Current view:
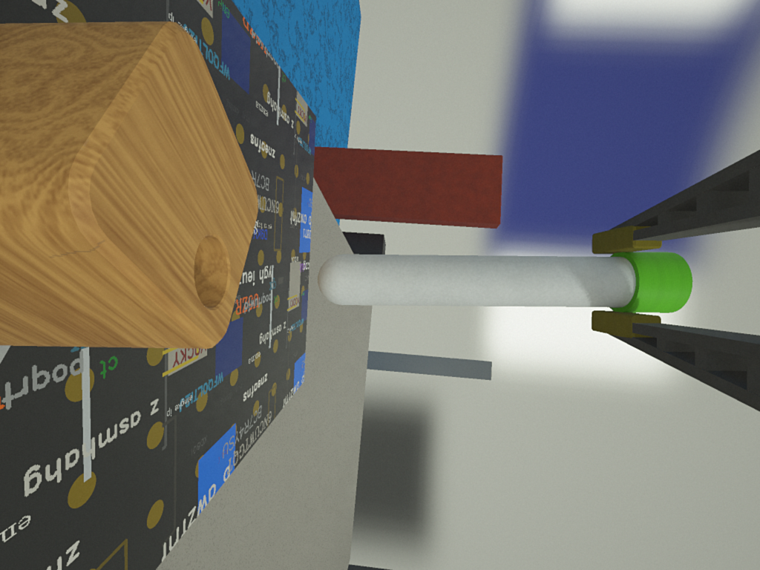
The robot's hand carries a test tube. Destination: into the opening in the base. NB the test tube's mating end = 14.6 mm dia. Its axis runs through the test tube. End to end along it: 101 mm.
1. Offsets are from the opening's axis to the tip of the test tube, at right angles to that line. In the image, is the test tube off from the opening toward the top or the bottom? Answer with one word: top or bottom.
bottom

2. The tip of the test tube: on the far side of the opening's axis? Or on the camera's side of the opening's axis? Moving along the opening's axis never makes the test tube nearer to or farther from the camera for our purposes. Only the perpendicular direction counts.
Far side

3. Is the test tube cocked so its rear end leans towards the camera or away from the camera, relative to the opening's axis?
Away

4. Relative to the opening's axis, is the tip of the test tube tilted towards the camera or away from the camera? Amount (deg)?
2° towards
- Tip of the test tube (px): (318, 279)
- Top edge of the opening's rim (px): (214, 235)
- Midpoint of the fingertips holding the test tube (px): (603, 282)
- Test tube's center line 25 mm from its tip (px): (405, 280)
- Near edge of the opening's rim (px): (195, 271)
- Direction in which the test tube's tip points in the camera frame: [-1.00, -0.01, 0.00]
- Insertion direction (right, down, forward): [-1.00, -0.01, 0.03]
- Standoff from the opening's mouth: 19 mm
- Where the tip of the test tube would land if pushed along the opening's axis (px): (252, 278)
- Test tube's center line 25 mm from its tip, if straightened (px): (405, 280)
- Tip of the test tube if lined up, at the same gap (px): (297, 272)
